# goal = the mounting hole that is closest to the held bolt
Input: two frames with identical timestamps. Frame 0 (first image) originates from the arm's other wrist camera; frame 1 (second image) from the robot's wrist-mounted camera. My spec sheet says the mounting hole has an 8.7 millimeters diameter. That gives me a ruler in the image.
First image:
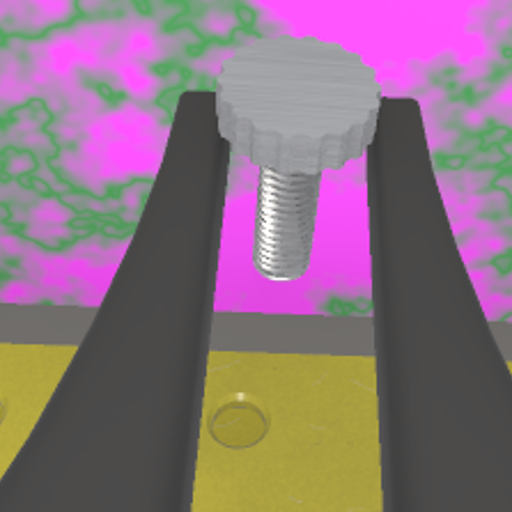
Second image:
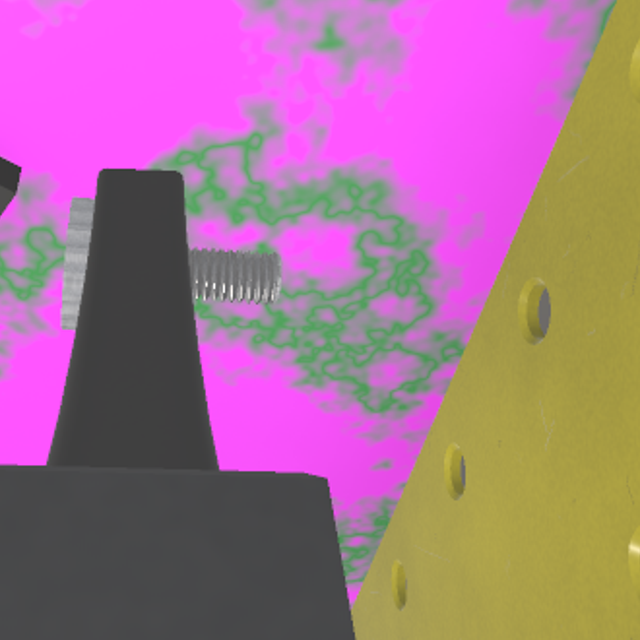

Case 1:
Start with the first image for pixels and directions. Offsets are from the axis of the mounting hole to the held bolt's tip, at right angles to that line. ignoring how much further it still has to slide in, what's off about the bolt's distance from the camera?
it's too close
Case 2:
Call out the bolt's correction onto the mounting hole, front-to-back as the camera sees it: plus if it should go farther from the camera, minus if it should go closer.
+1.9 mm
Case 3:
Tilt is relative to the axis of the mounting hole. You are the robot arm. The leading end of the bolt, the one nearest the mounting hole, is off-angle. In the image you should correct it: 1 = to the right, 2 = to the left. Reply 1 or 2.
1
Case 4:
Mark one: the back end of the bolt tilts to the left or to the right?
right
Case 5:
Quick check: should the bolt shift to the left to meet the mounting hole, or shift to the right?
It should shift to the left.
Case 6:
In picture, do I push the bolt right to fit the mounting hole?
No
